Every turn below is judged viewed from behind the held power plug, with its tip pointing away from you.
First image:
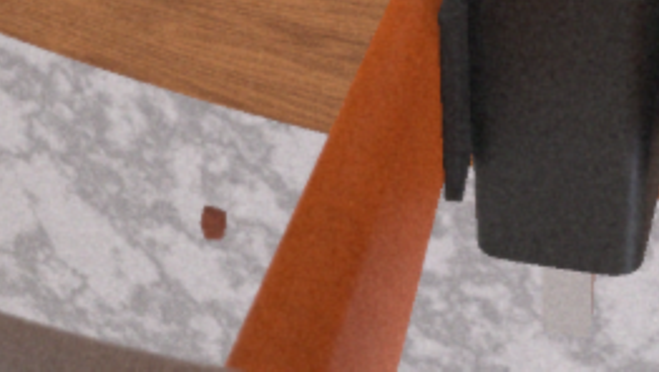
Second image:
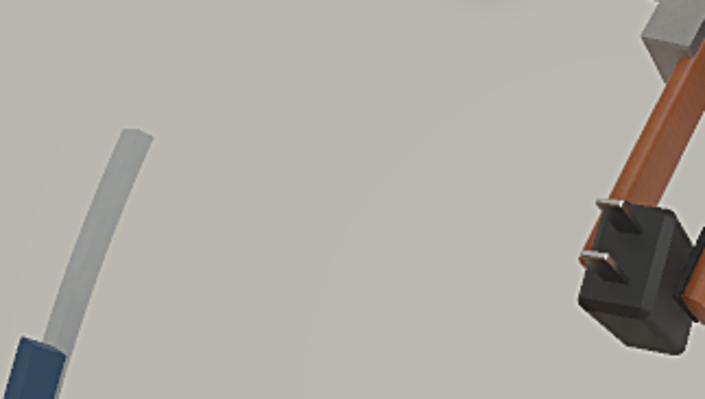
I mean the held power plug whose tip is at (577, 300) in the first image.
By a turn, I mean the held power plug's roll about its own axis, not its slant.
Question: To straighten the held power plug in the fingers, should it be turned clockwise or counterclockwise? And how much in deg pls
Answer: counterclockwise, 11 degrees
